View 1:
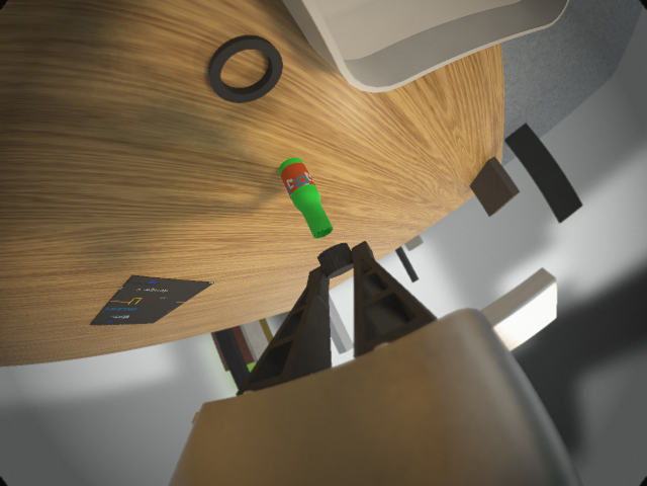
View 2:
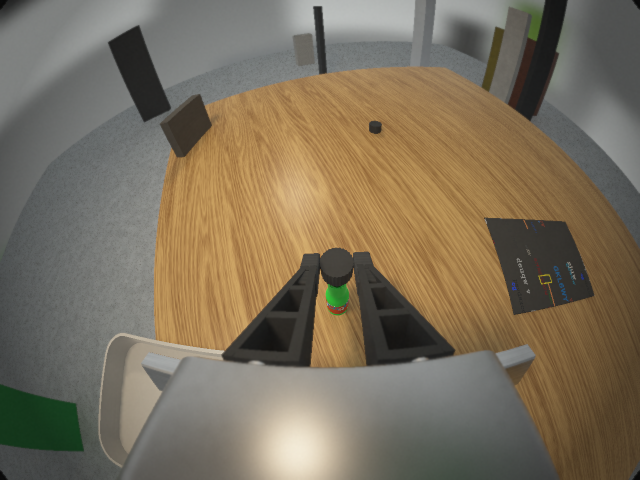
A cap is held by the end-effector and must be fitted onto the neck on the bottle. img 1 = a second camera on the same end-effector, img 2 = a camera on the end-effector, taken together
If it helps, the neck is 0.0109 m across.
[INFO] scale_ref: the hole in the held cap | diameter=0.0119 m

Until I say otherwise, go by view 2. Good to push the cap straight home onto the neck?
Yes. It's lined up and straight, so guide it straight on.
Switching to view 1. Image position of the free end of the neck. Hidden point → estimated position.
(323, 233)
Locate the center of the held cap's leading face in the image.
(332, 251)
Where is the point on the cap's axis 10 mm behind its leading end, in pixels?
(341, 269)
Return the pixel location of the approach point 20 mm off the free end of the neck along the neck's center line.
(341, 268)
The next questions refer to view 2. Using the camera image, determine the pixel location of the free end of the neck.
(337, 280)
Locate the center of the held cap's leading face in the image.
(336, 272)
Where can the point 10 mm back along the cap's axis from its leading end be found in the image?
(336, 263)
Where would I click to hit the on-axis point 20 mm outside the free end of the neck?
(336, 263)
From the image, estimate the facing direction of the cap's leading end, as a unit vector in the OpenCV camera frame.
[0.07, 0.55, 0.83]
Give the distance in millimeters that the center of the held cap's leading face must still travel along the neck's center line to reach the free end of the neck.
10 mm
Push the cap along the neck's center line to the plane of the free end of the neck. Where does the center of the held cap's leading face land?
(337, 280)
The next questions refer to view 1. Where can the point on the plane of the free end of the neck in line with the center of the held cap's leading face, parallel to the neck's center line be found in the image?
(323, 233)
